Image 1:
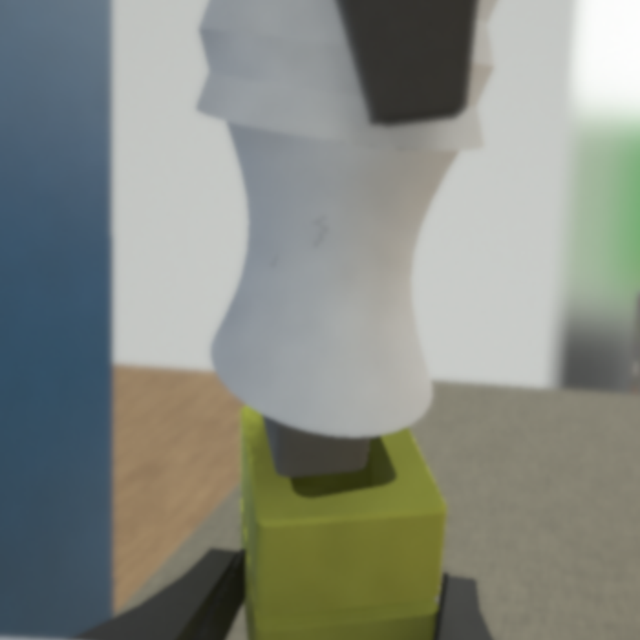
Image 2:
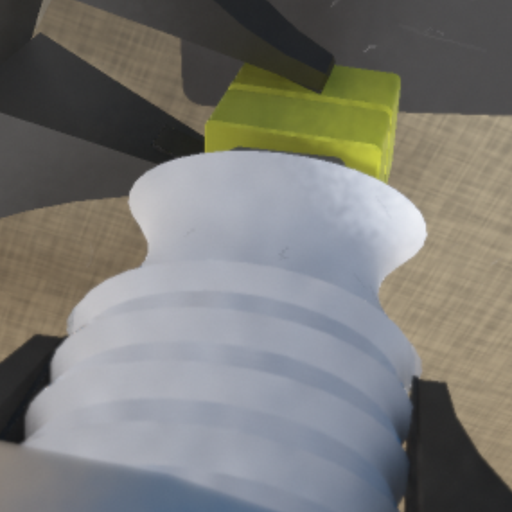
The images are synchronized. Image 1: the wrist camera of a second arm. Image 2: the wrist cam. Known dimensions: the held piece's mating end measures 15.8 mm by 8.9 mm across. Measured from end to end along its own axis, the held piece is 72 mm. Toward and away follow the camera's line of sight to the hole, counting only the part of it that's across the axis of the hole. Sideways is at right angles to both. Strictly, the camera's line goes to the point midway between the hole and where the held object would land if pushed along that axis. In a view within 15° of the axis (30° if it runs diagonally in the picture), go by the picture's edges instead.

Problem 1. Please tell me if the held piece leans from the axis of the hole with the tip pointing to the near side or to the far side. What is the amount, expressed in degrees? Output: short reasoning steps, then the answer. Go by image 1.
If it were straight, the held piece would be seen about 62° from end-on
It's seen about 67° from end-on
Its tail end leans 67 - 62 = 5° to the far side, so its tip points to the near side
So: 5 degrees to the near side

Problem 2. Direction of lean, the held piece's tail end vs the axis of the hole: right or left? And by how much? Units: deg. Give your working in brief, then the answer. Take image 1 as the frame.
Tip at (312, 444)
30 mm back along its center line: (338, 138)
If it were straight, that would be at (321, 141)
The difference has a component of 16.3 px right
At about 11.34 px/mm, that's 16.3 / 11.34 = 1.4 mm
Its tail end leans asin(1.4 / 30) = 3° that way, so its tip points left
So: 3 degrees right

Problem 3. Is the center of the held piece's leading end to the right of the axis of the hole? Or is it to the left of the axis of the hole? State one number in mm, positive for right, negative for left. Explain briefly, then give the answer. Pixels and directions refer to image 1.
Tip at (312, 444), hole at (336, 451)
Gap along the axis ≈ 1.0 mm
Pushed straight in, it lands at (312, 453)
Its miss has a component of 23.8 px left
Scale that way ≈ 10.05 px/mm
Offset = 23.8 / 10.05 = 2.4 mm
So: -2.4
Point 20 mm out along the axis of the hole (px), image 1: (343, 261)
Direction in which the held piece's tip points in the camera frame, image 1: [-0.12, 0.95, 0.28]
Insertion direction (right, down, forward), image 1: [-0.08, 0.92, 0.37]
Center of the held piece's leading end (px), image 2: (286, 177)
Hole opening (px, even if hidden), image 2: (289, 188)
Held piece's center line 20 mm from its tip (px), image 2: (261, 278)
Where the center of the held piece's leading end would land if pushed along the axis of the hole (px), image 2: (288, 173)
